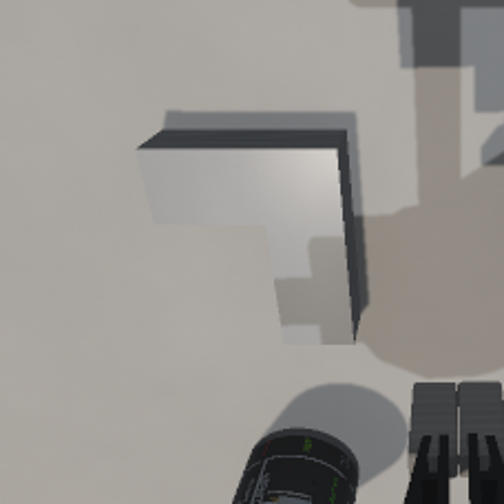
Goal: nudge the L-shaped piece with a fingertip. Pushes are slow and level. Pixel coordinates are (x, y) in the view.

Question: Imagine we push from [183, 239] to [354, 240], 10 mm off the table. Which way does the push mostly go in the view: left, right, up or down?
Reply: right

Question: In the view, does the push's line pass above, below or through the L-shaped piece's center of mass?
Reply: Below it

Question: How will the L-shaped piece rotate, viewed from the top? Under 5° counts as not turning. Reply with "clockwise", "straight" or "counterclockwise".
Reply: counterclockwise
